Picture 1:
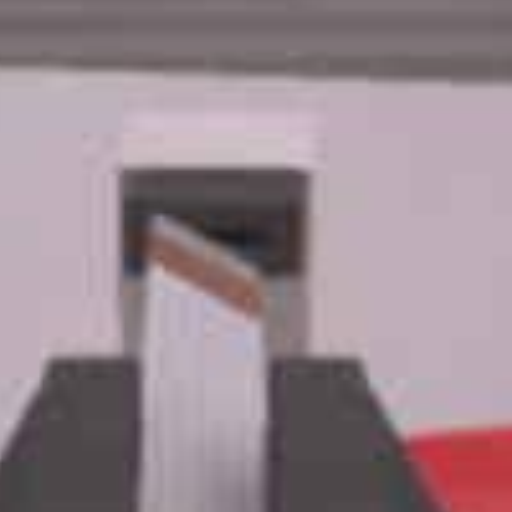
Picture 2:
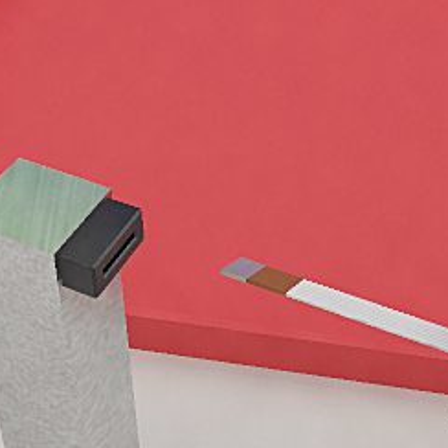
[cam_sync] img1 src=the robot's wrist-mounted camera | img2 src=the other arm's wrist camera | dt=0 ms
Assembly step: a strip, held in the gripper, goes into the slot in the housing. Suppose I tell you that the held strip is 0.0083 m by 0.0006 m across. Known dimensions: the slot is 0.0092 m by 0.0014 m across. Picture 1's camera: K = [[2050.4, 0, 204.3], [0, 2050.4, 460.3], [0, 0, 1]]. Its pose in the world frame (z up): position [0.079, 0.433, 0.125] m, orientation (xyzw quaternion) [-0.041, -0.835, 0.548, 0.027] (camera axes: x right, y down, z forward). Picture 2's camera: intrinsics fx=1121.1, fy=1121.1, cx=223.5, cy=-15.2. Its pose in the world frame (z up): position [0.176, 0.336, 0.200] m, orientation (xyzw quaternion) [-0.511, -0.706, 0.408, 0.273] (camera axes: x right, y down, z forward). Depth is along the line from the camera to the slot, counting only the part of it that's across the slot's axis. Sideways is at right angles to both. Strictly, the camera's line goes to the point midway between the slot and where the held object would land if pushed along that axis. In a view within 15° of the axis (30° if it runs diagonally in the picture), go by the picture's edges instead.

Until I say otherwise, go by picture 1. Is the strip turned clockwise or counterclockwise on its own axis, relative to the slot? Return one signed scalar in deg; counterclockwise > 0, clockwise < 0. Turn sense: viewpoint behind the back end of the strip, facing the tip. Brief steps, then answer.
Across its tip, its midline runs from [153, 215] to [255, 272]
Matched to the slot, that would run from [146, 244] to [263, 244]
So it's rolled about 30° clockwise
=> -30
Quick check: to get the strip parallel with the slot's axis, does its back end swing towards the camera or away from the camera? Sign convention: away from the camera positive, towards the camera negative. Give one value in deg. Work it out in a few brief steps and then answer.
If it were straight, the strip would be seen about 18° from end-on
It's seen about 20° from end-on
Its back end leans 20 - 18 = 2° away from the camera, so its tip points towards the camera
=> -2
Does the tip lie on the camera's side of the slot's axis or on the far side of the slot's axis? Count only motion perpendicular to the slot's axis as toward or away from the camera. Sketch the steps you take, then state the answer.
Picture 1: tip at [204, 244], slot at [212, 239]
Picture 2: tip at [230, 265], slot at [120, 253]
Let g be the gap along the axis, d the offset away from picture 1's camera, and s the offset to the right in picture 1
s ≈ -0.5 mm
In picture 1 it looks 0.4 mm out along the axis: 0.3 g + 0.95 d = 0.4
In picture 2 it looks 15.5 mm out along the axis: 0.91 g + 0.29 d + 0.31 s = 15.5
Solving: g = 19.0 mm, d = -5.6 mm
=> Camera's side
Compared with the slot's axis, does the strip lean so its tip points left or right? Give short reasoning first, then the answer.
Tip at [204, 244]
30 mm back along its center line: [205, 420]
If it were straight, that would be at [184, 402]
The difference has a component of 22.3 px right
At about 17.49 px/mm, that's 22.3 / 17.49 = 1.3 mm
Its back end leans asin(1.3 / 30) = 2° that way, so its tip points left
=> Left
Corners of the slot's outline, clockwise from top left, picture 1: [154, 229], [269, 231], [269, 248], [154, 247]
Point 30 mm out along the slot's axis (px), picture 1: [196, 373]
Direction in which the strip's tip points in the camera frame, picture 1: [0.00, -0.43, 0.90]
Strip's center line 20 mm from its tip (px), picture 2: [362, 310]
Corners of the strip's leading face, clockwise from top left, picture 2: [220, 269], [241, 257], [240, 260], [219, 273]
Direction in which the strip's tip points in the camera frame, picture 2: [-0.91, -0.23, 0.35]
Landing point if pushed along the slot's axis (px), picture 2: [118, 225]
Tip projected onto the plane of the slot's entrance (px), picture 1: [214, 171]
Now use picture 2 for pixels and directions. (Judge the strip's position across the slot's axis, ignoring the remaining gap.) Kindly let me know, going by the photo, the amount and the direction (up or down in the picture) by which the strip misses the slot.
Up, 3.7 mm
